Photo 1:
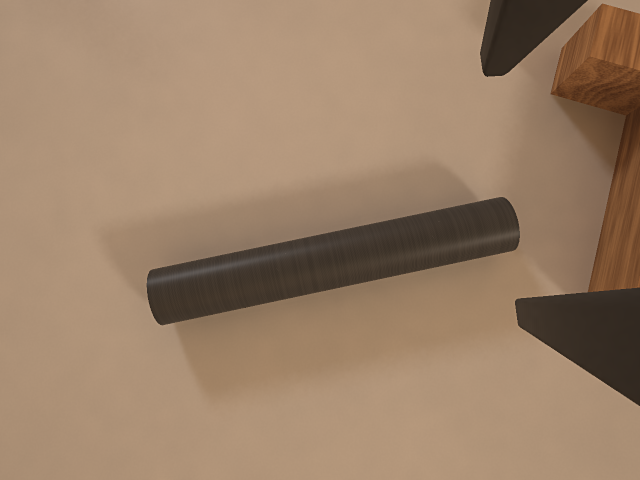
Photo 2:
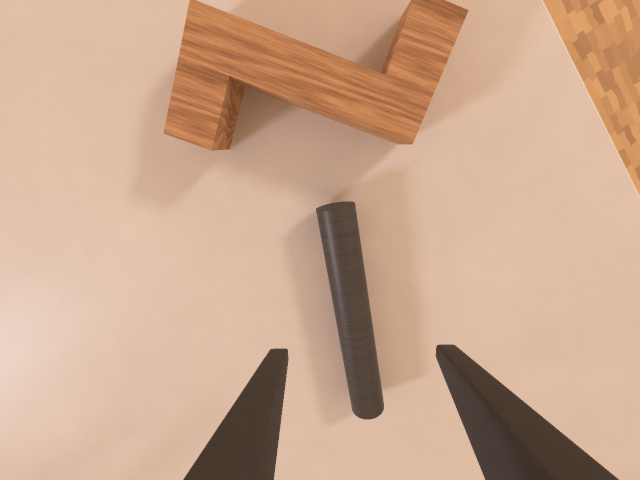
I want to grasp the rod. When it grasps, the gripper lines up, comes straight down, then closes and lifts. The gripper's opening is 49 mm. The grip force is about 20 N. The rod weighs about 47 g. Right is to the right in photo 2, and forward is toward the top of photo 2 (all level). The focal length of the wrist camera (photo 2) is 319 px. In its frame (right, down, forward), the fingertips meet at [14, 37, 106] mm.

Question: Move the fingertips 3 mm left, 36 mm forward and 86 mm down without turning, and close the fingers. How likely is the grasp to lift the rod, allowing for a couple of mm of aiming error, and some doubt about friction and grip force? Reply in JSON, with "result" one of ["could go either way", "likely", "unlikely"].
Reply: {"result": "could go either way"}

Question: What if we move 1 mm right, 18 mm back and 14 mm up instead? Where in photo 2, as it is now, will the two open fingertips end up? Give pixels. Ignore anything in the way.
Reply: [289, 433] and [449, 431]

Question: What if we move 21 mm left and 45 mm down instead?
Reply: [253, 293] and [358, 290]

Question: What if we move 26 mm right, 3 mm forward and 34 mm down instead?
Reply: [356, 299] and [471, 296]

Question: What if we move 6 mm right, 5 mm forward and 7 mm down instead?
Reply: [305, 328] and [447, 325]

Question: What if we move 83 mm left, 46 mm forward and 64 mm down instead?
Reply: [129, 189] and [229, 185]

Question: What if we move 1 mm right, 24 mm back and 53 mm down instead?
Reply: [302, 328] and [397, 326]

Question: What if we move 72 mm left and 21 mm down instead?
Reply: [113, 319] and [235, 316]
